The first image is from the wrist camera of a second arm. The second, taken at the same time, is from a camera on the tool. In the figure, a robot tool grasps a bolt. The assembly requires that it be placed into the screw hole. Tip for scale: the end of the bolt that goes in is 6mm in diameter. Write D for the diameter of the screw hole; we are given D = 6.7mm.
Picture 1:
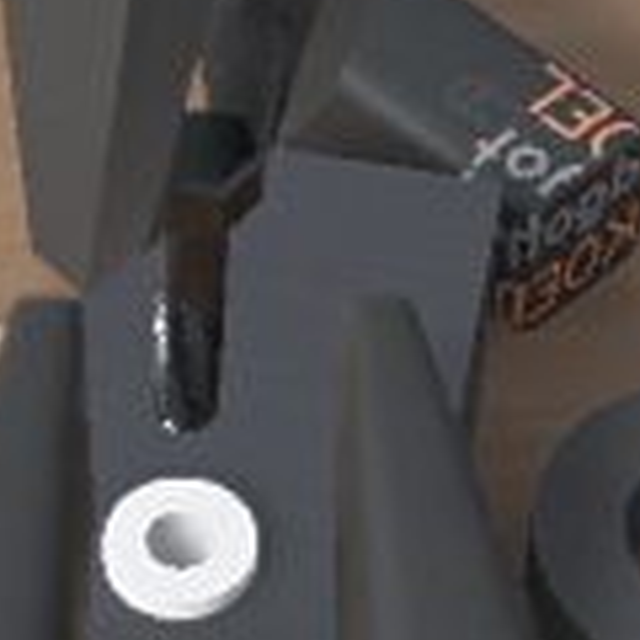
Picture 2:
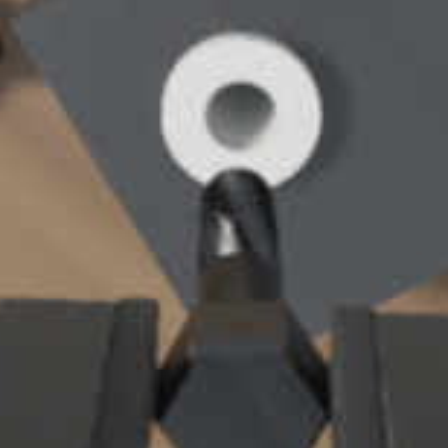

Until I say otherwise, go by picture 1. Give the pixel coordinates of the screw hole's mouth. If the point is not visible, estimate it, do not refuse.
[180, 539]
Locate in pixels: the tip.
[185, 408]
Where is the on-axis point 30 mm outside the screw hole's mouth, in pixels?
[180, 328]
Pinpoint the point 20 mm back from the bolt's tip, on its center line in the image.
[194, 257]
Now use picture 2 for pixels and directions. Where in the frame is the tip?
[237, 200]
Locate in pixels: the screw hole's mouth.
[240, 116]
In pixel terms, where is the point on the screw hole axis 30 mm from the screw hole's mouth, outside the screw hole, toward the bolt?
[236, 241]
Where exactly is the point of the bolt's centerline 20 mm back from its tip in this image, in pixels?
[240, 314]
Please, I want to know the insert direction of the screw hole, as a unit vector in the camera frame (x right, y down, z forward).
[0.02, -0.26, 0.96]
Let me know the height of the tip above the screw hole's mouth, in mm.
19.7
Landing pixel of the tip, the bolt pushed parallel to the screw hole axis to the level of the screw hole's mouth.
[240, 123]
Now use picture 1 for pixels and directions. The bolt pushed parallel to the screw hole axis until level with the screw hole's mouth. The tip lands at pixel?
[185, 544]
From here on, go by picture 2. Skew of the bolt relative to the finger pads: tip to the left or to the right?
Left
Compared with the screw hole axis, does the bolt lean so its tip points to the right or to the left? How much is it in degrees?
1.4° left
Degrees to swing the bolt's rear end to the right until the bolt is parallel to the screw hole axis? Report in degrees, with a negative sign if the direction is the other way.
-1.4
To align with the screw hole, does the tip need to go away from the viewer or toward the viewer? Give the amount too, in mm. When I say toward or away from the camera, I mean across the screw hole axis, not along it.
0.7 mm toward
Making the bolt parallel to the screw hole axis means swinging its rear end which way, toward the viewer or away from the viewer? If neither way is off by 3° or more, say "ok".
ok
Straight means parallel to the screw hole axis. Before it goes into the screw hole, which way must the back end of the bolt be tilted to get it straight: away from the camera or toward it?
The back end must be tilted 1.6° toward the camera.
